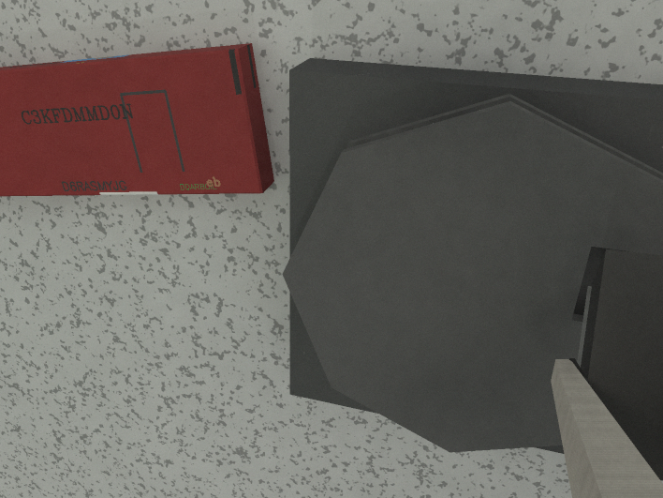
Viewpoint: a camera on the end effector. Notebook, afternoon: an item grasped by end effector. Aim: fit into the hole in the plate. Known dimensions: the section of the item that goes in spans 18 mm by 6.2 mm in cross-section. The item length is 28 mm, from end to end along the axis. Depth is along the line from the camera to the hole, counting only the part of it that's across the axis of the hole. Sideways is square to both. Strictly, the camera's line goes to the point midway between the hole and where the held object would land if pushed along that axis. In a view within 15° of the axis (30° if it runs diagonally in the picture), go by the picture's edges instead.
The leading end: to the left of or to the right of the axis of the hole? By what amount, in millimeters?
left, 3.2 mm

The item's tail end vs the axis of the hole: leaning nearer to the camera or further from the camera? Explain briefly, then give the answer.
Leading end at [596, 326]
20 mm back along its center line: [621, 352]
If it were straight, that would be at [612, 385]
The difference has a component of 27.3 px nearer to the camera
At about 4.26 px/mm, that's 27.3 / 4.26 = 6.4 mm
Its tail end leans asin(6.4 / 20) = 19° that way, so its leading end points further from the camera
Answer: nearer

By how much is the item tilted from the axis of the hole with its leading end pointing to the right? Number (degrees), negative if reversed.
-9

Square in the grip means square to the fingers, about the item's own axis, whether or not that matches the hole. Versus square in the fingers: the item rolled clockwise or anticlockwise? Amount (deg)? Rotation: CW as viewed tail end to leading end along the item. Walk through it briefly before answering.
Across its leading end, its midline runs from [591, 362] to [601, 289]
Square in the fingers, that would run from [595, 363] to [597, 288]
So it's rolled about 5° clockwise
Answer: clockwise, 5°

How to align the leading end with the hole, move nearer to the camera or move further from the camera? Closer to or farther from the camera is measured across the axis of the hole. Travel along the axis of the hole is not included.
nearer

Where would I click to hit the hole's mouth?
[601, 287]

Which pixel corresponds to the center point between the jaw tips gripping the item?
[611, 366]

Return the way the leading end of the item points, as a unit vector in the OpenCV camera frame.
[0.23, -0.08, 0.97]

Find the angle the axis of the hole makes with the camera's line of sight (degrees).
32°

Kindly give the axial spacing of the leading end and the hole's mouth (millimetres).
8.5 mm

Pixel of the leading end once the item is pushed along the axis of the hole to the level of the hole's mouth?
[590, 305]
